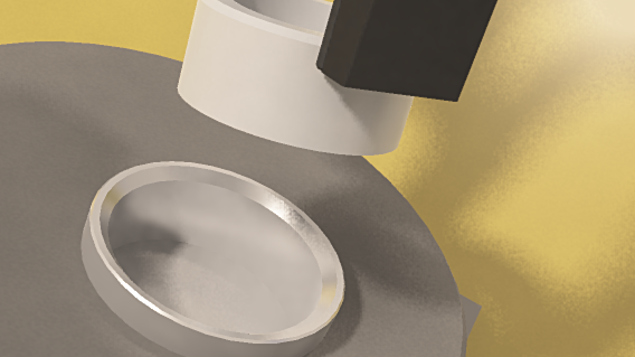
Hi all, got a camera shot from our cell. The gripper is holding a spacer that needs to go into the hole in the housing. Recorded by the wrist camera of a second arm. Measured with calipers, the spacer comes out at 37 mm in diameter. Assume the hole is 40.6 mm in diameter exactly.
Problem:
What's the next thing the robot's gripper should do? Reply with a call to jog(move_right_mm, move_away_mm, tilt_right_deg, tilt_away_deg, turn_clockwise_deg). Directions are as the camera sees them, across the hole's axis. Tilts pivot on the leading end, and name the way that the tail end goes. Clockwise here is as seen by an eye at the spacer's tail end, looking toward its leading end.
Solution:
jog(-1.7, -0.9, 8, -15, 0)
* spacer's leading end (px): [288, 113]
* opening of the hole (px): [220, 243]
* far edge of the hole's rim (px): [245, 186]
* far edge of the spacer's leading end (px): [301, 90]
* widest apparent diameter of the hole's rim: 227 px
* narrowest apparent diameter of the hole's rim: 134 px
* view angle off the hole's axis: 54°
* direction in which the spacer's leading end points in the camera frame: [-0.21, 0.89, 0.40]
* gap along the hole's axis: 29 mm
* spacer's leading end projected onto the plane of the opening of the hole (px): [230, 244]
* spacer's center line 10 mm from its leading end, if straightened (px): [311, 60]
